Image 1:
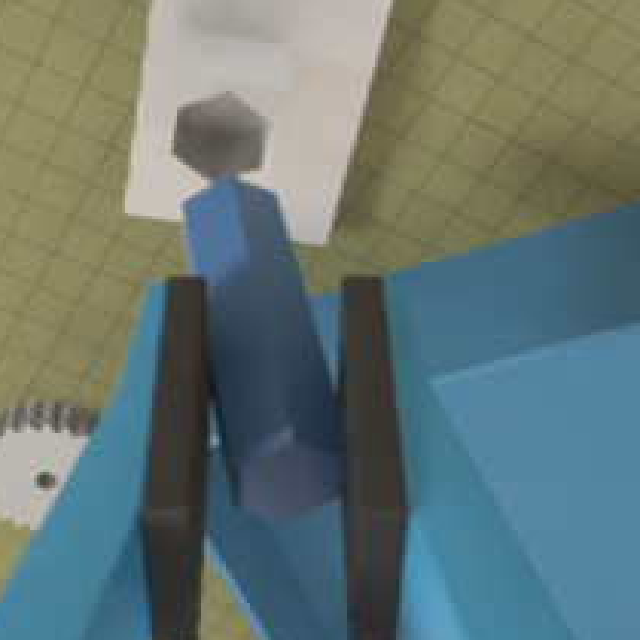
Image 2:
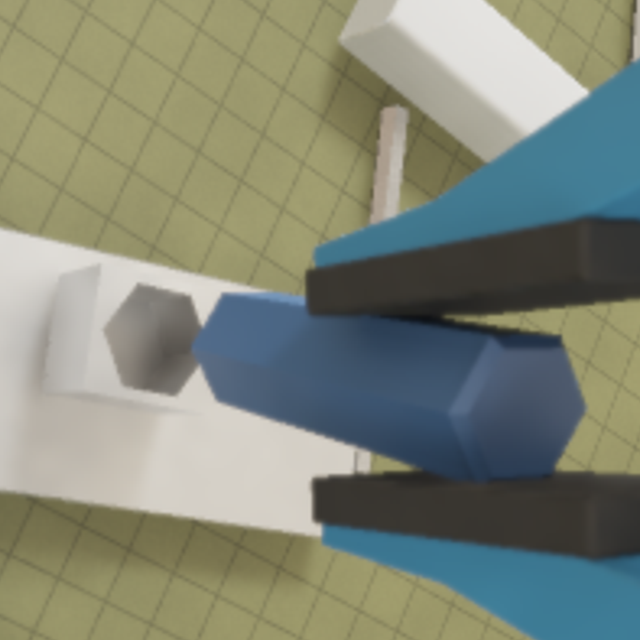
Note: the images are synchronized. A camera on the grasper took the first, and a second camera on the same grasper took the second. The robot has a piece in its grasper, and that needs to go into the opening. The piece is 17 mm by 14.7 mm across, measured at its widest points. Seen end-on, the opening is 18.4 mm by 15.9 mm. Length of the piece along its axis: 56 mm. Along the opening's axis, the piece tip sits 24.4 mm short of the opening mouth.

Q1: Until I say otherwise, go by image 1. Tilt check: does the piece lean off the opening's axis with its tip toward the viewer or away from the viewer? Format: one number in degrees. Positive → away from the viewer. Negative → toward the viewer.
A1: -1

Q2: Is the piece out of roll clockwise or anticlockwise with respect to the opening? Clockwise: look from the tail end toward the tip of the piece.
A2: anticlockwise

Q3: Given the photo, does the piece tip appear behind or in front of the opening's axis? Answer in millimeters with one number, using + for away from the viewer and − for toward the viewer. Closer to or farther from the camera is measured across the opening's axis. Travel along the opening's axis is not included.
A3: -0.8

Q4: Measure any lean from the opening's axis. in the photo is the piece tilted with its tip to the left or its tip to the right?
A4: left

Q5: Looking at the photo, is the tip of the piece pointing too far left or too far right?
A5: It's pointing too far left.
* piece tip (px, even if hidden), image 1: [229, 216]
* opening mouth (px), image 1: [220, 138]
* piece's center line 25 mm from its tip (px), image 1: [253, 318]
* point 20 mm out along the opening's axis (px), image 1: [216, 203]
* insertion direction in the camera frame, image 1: [0.00, -0.64, 0.77]
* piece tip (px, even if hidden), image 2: [242, 346]
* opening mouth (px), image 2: [157, 340]
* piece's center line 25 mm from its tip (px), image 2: [346, 370]
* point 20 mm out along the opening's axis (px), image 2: [222, 332]
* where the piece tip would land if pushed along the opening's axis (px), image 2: [161, 354]
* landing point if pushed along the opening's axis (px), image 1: [233, 135]

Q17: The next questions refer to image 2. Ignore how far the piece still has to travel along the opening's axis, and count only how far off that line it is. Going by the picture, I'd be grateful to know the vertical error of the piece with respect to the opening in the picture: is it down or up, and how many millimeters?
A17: Down, 2.2 mm
